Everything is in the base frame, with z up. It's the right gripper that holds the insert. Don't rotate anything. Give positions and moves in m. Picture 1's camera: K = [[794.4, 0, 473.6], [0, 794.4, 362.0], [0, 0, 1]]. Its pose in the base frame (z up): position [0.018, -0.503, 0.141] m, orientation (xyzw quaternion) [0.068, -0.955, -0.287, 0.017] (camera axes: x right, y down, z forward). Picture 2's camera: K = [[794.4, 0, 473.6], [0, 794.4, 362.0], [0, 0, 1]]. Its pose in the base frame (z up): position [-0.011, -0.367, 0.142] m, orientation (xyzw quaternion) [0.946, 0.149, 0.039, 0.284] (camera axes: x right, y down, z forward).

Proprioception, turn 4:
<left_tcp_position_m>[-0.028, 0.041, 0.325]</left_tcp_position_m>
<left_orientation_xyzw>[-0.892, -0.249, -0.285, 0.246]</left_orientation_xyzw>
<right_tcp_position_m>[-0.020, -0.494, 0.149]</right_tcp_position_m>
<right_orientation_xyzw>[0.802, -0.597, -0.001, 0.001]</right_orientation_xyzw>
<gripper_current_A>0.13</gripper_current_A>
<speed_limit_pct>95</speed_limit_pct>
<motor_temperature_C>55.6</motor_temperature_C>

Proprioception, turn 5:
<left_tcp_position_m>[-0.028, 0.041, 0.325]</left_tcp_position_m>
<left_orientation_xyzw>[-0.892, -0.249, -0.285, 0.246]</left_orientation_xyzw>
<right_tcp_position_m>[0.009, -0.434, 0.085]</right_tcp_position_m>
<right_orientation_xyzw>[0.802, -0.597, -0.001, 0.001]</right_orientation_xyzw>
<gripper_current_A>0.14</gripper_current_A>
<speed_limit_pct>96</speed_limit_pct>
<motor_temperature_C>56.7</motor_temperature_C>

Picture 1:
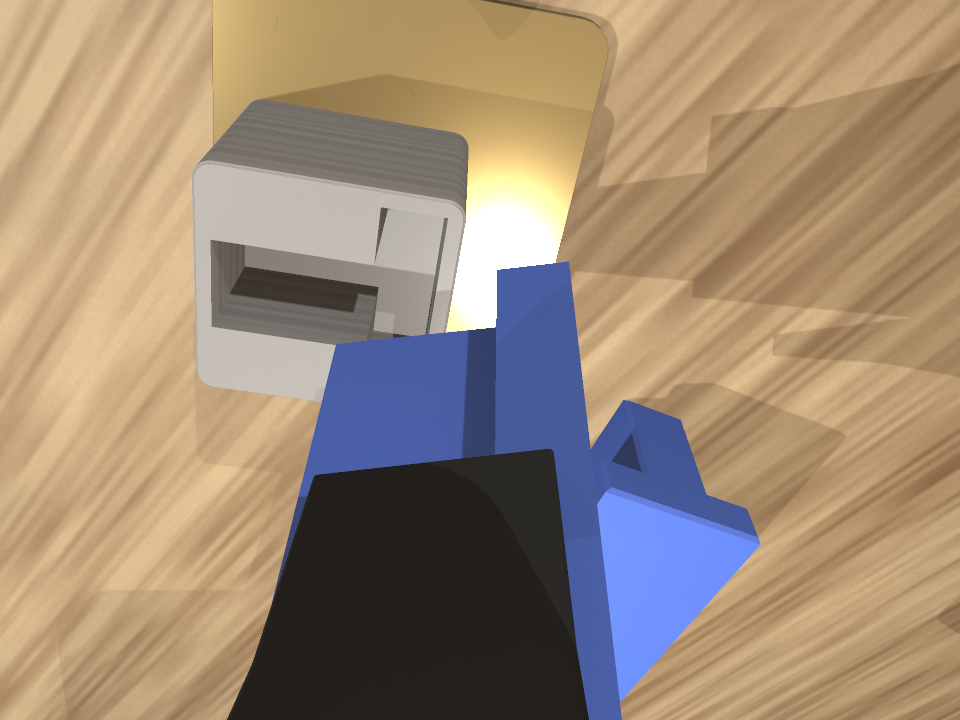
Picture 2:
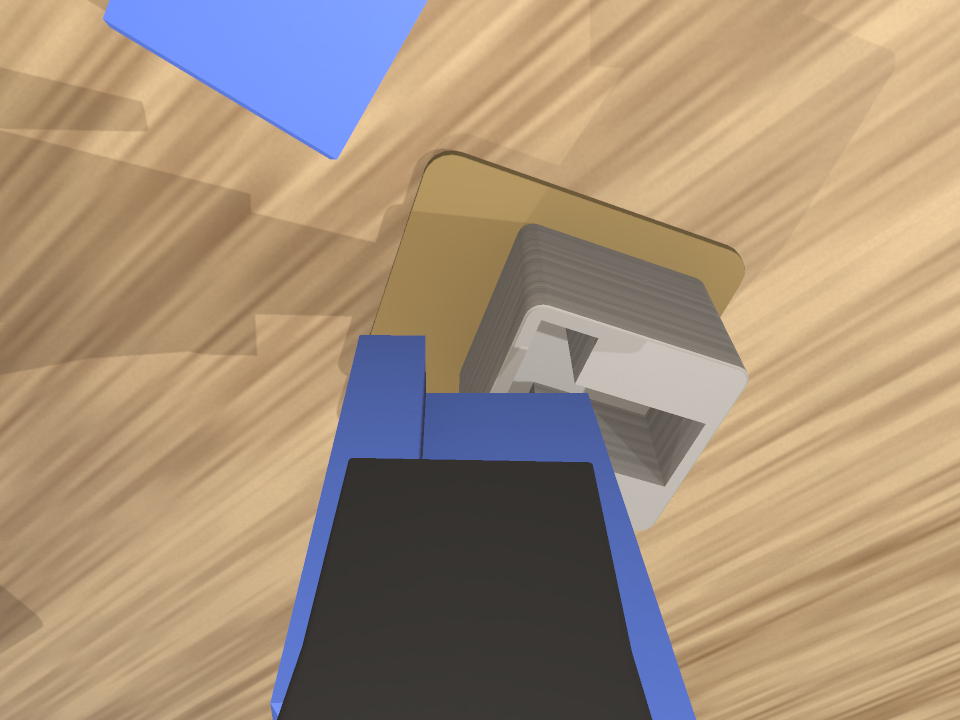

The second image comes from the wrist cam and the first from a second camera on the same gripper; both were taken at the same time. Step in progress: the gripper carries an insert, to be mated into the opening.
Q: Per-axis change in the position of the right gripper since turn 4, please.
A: [0.029, 0.060, -0.064]

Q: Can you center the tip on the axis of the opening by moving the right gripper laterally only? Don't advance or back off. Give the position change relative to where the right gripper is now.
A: [0.022, -0.002, 0.000]

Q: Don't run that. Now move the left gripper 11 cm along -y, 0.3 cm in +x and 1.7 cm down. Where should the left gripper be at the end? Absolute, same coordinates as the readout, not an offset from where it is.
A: [-0.025, -0.069, 0.308]
